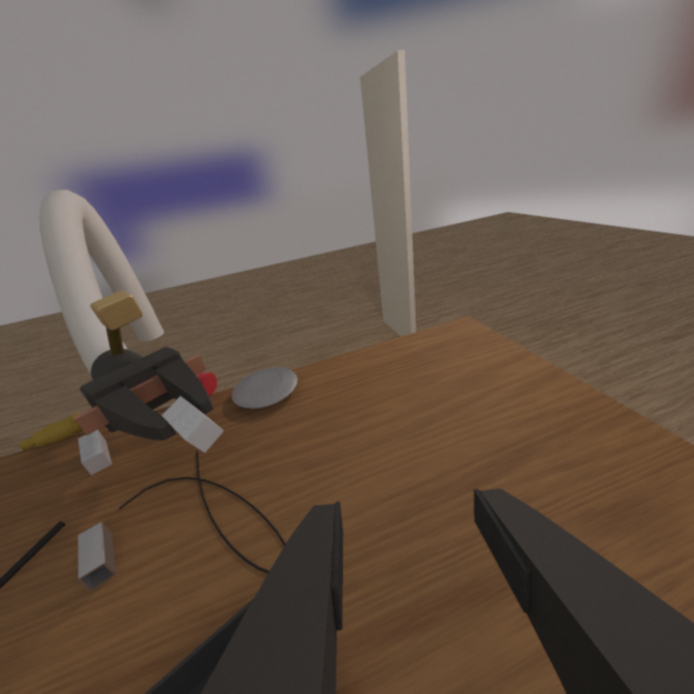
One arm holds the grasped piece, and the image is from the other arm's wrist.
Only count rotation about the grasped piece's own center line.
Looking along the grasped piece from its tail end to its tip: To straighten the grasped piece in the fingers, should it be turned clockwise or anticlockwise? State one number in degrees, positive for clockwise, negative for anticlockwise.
-21.1
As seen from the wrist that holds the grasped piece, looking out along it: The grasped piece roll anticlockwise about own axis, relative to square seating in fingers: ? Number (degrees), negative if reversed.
-21.1
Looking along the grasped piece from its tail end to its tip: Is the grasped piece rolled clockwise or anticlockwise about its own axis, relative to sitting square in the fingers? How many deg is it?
21.1 degrees clockwise
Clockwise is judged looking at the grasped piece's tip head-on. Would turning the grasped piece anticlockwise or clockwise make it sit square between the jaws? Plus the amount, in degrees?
21.1 degrees clockwise
